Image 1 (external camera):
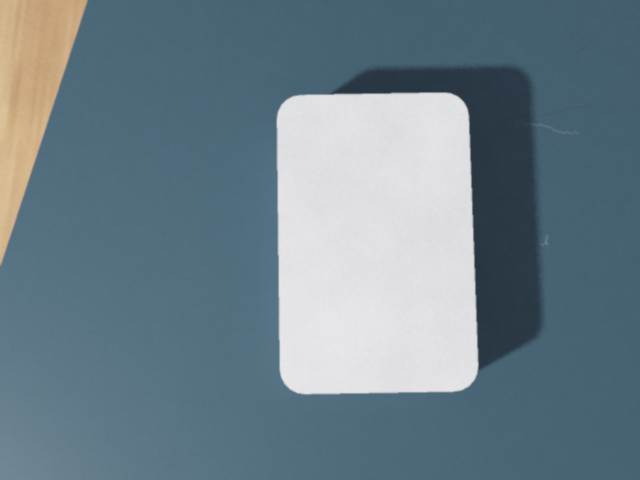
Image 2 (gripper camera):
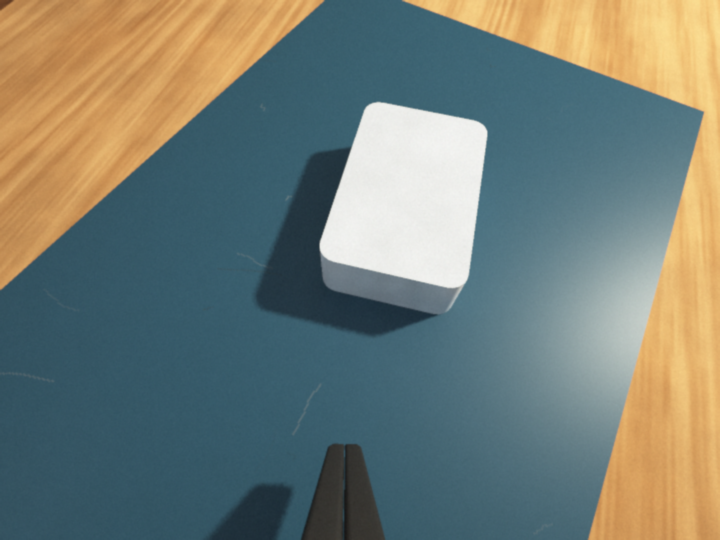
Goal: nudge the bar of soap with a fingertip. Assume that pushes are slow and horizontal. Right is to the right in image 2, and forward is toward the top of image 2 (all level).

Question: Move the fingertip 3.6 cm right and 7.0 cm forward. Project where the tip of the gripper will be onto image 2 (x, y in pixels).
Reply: (435, 262)

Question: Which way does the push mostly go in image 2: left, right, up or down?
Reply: up

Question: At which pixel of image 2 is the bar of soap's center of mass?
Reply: (406, 202)

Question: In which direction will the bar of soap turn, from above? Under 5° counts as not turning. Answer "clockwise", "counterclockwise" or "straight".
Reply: counterclockwise
